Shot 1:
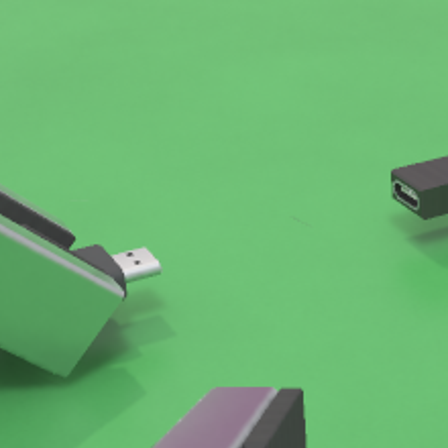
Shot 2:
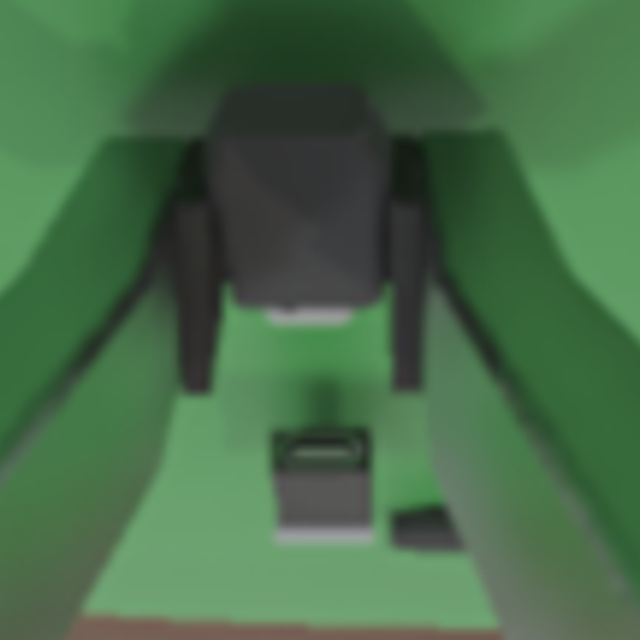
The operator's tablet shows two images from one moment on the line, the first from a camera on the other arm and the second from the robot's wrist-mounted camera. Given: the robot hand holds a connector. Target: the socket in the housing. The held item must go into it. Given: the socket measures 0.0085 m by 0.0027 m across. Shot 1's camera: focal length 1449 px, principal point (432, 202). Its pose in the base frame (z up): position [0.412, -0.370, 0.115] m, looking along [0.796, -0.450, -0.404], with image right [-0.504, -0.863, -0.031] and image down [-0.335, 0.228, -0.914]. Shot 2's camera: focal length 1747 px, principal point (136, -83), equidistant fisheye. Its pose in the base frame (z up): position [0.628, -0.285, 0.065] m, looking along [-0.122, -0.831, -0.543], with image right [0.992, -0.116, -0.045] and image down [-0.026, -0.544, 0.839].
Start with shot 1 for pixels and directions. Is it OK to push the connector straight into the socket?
Yes. It's lined up and straight, so slide it straight in.
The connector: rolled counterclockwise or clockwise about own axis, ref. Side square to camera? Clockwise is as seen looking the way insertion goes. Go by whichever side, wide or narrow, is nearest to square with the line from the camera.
clockwise
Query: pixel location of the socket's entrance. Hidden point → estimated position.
(406, 194)
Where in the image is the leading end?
(153, 260)
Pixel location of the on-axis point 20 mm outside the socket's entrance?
(306, 220)
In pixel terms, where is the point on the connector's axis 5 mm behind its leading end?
(124, 267)
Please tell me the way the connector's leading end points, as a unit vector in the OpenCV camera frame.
[0.86, -0.23, 0.45]
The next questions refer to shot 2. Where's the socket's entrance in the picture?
(320, 450)
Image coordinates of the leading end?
(309, 310)
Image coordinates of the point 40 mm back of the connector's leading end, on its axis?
(294, 116)
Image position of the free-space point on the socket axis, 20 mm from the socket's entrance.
(316, 401)
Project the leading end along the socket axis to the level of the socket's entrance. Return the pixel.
(320, 450)
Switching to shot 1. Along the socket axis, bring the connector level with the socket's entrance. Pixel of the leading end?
(406, 195)
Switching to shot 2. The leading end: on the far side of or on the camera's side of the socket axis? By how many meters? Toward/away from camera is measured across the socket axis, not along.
0.0000 m
